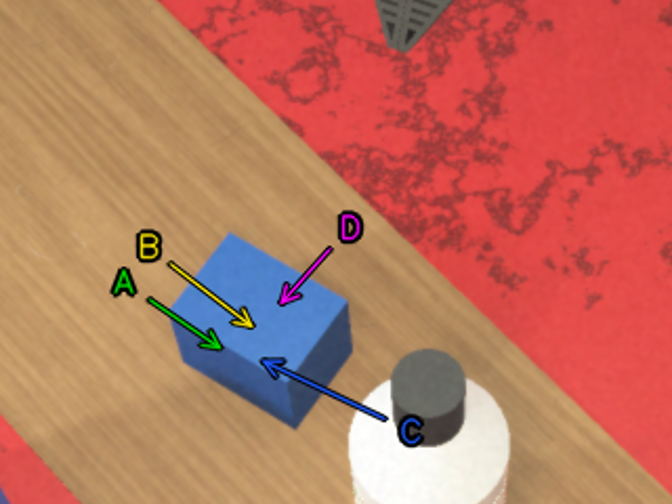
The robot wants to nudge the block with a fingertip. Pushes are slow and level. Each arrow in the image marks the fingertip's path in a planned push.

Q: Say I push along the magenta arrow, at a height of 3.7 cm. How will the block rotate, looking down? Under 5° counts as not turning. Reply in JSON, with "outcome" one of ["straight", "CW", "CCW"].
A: {"outcome": "straight"}
